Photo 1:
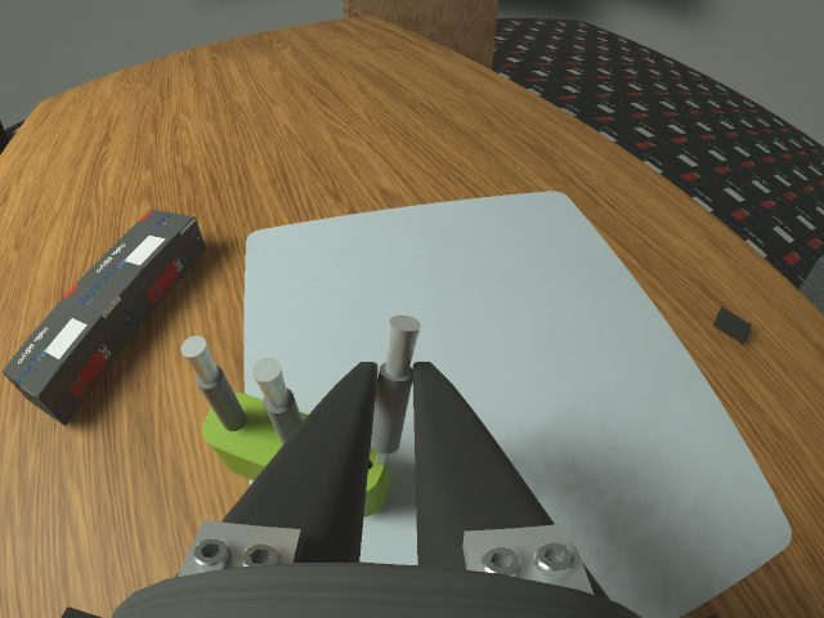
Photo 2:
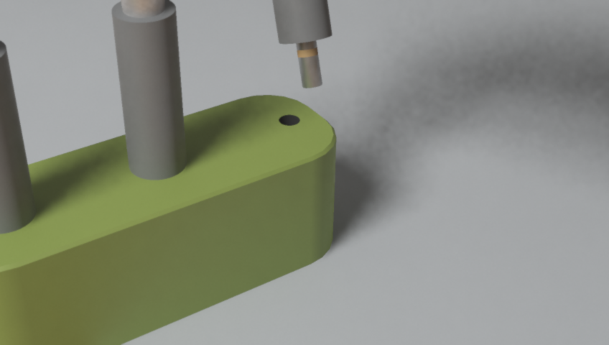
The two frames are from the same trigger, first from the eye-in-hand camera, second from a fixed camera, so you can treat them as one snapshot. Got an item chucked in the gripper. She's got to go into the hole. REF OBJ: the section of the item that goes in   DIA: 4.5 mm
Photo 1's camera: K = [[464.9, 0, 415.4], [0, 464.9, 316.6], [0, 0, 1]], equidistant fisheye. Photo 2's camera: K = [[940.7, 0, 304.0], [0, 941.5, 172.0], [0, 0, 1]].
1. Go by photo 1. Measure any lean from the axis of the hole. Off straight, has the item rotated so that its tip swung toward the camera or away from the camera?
Toward the camera
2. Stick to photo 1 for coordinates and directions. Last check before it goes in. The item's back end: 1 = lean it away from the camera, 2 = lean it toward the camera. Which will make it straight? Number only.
2
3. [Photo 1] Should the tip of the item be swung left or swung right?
It should be swung right.
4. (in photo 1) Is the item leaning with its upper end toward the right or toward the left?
Its upper end is leaning toward the right.
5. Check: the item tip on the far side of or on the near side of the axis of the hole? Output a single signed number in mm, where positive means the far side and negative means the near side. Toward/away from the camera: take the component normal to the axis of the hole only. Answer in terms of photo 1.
-2.5
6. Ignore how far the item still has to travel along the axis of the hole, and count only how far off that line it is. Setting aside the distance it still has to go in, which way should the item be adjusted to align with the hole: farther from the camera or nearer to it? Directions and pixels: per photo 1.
Farther
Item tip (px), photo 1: (381, 461)
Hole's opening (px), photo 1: (366, 464)
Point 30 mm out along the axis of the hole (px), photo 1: (360, 430)
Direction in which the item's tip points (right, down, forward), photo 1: [-0.16, 0.87, 0.46]
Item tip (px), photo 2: (312, 86)
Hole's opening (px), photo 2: (289, 120)
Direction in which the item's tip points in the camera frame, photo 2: [0.15, 0.96, 0.25]
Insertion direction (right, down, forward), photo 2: [-0.01, 0.83, 0.56]
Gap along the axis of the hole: 6.5 mm
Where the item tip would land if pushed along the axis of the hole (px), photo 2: (312, 111)
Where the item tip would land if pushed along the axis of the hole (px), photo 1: (381, 468)
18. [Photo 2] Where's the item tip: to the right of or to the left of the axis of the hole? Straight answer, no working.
Right
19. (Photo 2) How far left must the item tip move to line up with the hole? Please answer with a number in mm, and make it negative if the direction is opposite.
5.1
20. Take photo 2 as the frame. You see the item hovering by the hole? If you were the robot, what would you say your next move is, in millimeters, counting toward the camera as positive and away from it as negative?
+4.0 mm
